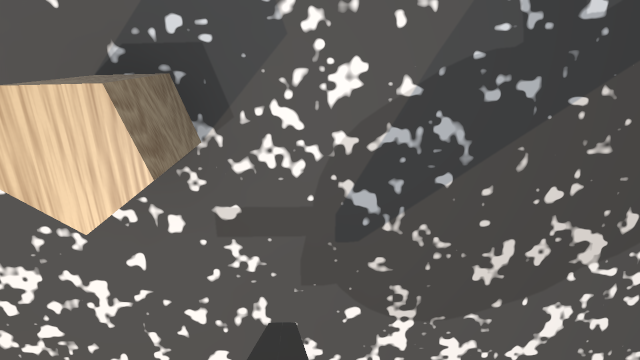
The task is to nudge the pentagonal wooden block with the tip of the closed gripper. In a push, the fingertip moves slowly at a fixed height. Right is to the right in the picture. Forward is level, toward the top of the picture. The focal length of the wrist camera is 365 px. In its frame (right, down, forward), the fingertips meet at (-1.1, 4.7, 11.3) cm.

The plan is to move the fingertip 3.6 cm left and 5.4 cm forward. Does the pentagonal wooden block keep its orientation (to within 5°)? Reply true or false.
false
